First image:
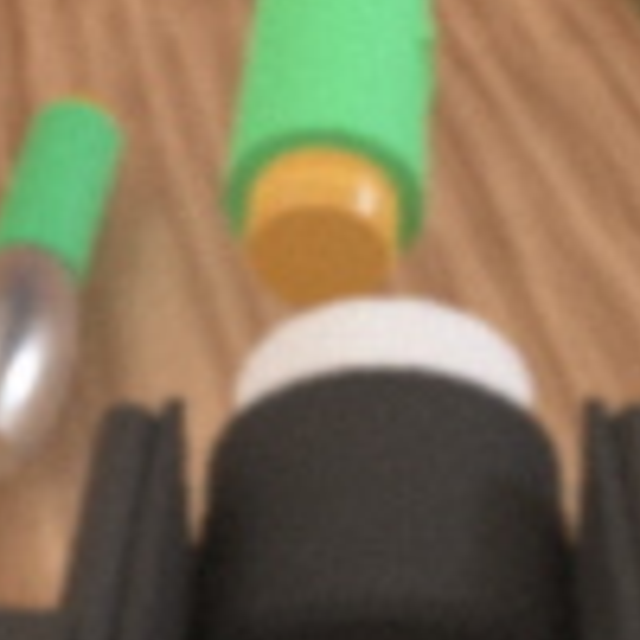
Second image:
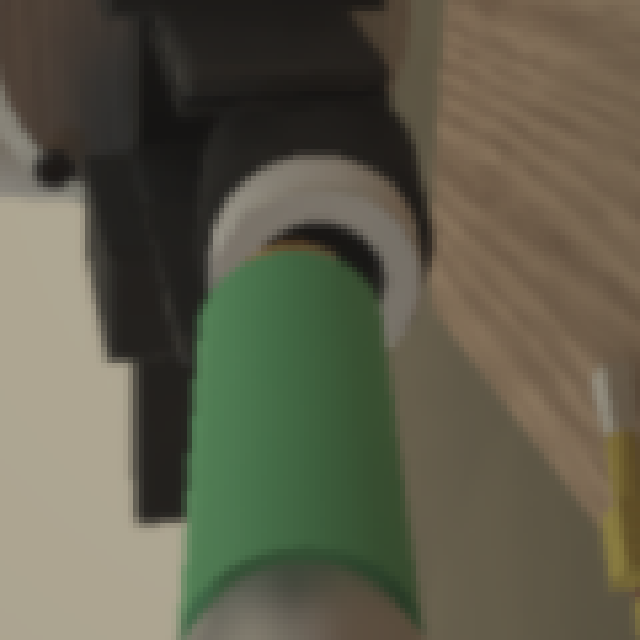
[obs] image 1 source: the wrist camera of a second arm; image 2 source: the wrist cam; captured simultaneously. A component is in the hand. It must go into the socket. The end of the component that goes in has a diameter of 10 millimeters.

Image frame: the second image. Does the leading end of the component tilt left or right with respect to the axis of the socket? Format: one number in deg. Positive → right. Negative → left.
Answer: 0
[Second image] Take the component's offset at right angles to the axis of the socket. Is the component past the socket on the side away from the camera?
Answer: No
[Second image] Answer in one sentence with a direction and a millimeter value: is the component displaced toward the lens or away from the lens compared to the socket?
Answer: It is displaced 4.4 mm toward the lens.
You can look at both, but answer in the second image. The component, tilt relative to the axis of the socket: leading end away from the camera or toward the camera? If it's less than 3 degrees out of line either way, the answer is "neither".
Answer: neither
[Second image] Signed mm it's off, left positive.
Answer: 2.2 mm
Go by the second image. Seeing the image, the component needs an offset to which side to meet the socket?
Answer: The right
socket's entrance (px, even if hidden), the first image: (384, 400)
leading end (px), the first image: (319, 258)
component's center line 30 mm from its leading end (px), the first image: (343, 9)
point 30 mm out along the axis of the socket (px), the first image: (384, 112)
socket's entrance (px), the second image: (317, 284)
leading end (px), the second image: (291, 296)
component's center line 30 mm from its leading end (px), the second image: (298, 538)
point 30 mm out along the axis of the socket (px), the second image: (329, 485)
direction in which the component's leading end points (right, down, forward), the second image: [-0.09, -0.39, 0.92]
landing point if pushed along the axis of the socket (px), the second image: (289, 238)
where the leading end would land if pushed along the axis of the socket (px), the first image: (314, 372)
